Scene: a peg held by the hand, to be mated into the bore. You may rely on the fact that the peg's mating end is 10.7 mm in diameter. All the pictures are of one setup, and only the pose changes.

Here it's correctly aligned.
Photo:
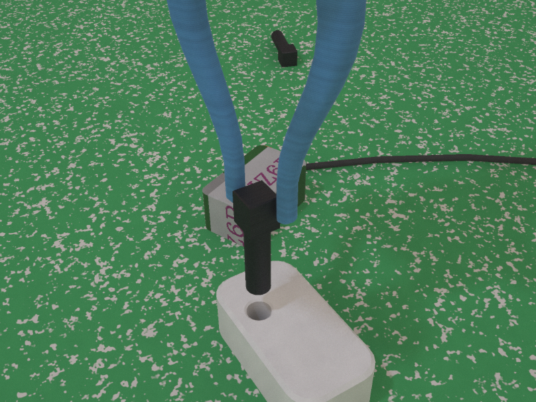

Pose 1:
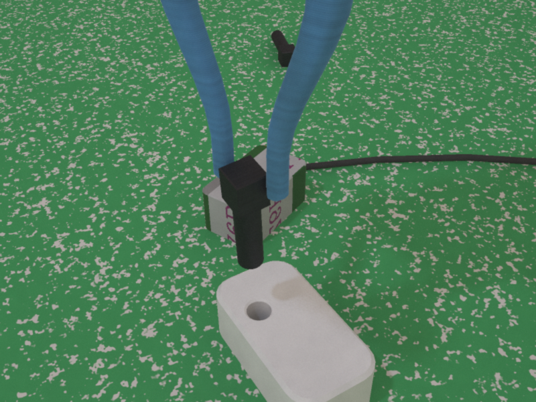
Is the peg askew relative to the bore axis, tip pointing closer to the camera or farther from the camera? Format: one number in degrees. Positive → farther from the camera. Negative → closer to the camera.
8
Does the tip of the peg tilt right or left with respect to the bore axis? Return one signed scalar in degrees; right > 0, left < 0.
2
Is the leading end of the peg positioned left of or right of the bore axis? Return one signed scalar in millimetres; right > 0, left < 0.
-3
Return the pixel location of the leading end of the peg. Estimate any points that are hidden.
(250, 258)
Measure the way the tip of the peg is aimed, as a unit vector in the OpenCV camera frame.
[0.03, 0.69, 0.72]

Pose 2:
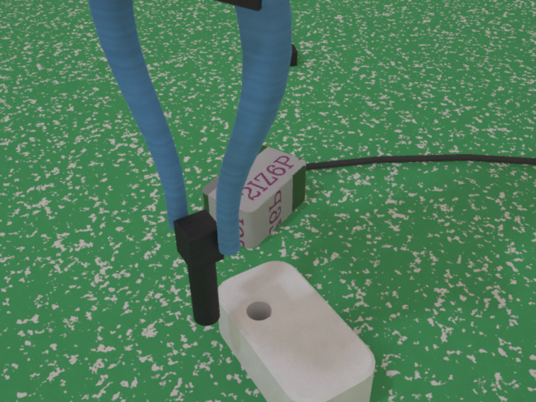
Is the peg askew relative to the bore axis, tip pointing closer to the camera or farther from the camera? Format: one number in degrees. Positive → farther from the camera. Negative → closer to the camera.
0
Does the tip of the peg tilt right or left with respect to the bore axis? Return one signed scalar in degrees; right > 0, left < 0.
0
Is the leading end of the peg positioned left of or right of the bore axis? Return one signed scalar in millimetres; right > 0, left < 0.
-22
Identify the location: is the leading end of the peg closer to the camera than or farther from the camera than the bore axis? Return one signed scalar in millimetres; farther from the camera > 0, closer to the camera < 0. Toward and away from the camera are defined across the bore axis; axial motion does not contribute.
-12
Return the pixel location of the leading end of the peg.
(206, 315)
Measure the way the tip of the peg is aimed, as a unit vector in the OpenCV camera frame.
[0.01, 0.79, 0.62]

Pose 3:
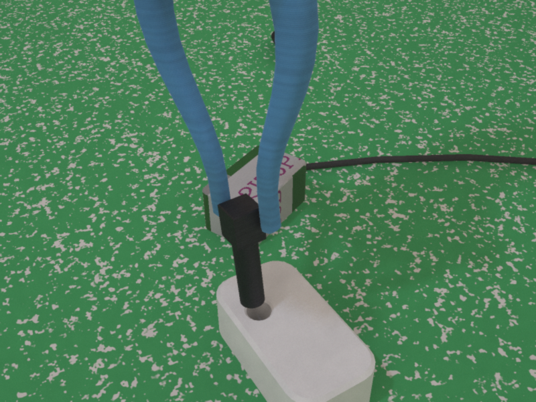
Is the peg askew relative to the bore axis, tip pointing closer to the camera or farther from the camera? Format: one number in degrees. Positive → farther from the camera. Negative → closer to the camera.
-5
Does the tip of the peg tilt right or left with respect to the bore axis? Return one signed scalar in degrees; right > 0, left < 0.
4
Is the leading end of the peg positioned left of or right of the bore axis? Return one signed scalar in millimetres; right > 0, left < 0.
-3
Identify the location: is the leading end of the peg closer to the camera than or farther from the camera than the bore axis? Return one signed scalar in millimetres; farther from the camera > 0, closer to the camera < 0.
0
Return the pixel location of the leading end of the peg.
(252, 299)
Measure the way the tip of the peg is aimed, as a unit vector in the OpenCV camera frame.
[0.08, 0.83, 0.55]
